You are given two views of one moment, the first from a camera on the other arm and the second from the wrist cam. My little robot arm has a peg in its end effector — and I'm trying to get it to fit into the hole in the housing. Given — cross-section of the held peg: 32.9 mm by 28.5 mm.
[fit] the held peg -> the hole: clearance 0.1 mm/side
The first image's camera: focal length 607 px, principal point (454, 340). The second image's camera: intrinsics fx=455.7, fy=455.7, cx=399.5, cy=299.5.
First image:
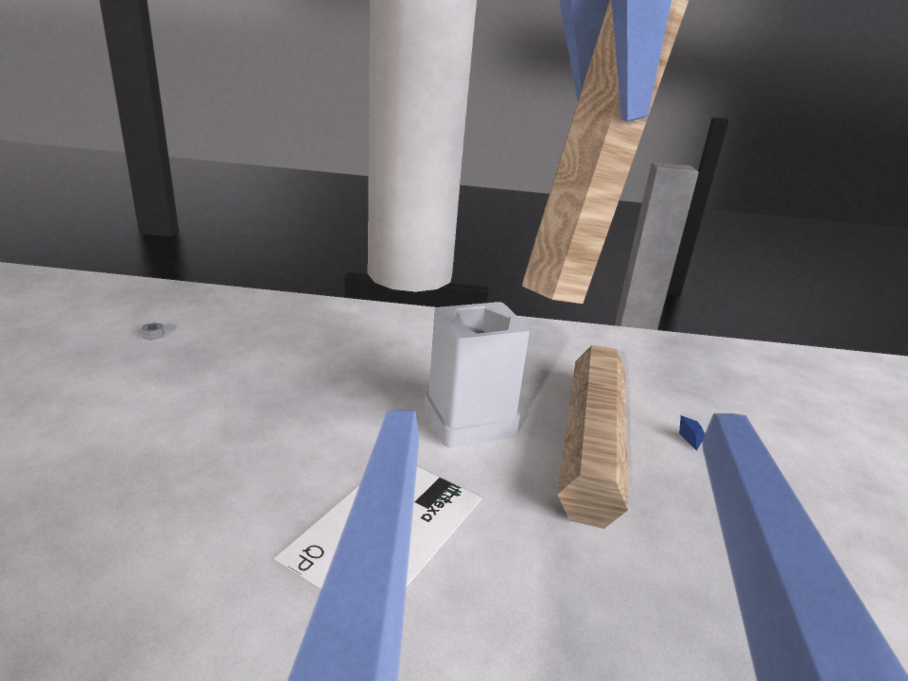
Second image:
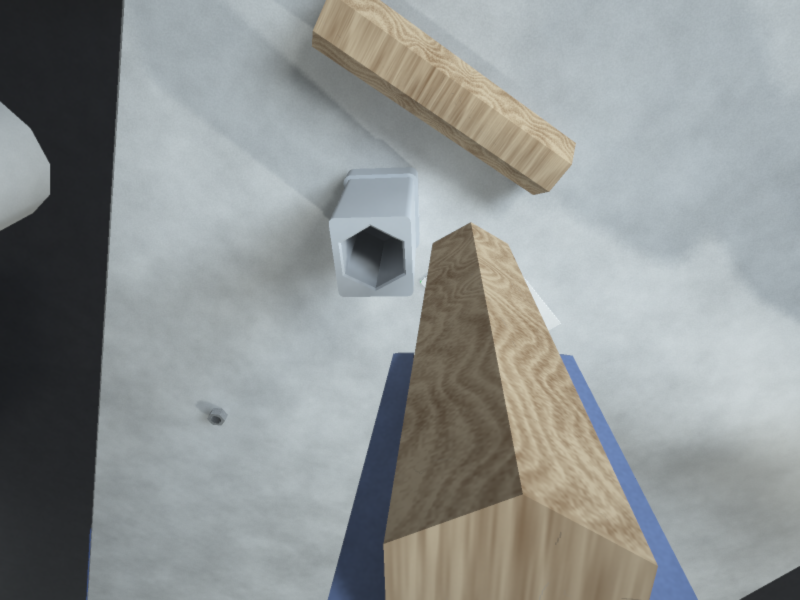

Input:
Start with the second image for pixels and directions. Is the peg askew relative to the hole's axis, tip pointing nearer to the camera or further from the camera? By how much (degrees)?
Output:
Further, 11°

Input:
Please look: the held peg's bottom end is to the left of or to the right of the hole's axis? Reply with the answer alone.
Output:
Right

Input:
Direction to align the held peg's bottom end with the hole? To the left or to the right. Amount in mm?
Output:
Left, 41.1 mm

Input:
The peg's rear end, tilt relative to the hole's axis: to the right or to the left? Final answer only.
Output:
Left

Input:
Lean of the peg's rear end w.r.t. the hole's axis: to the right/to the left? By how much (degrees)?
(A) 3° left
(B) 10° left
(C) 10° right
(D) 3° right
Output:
A

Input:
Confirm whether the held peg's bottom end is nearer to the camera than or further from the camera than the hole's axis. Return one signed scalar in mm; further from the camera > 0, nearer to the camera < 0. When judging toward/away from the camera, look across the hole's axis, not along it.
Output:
-17.5

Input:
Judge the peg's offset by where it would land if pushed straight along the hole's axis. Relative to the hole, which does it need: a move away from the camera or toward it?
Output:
away

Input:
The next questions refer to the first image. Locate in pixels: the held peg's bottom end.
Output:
(552, 290)

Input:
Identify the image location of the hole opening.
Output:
(481, 318)

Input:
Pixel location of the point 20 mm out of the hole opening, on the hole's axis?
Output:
(485, 284)

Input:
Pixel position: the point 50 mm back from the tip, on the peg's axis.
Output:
(587, 183)

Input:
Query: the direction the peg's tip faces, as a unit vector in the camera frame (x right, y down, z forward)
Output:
[-0.25, 0.90, 0.35]

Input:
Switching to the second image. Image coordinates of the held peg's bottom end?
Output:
(469, 264)

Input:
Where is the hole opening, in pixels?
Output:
(372, 259)

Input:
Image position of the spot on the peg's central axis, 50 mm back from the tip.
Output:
(475, 314)

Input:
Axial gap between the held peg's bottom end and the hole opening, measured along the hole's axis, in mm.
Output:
33.7 mm

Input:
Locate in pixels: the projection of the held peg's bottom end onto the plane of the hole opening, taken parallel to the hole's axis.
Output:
(463, 228)

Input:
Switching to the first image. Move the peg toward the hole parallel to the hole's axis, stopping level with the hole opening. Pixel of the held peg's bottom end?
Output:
(541, 353)

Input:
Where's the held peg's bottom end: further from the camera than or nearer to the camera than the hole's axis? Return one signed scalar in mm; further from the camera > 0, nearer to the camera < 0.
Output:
-30.0

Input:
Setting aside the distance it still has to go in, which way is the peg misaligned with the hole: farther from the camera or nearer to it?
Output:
Nearer

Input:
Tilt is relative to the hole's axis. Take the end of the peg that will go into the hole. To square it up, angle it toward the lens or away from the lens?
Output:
Away from the lens
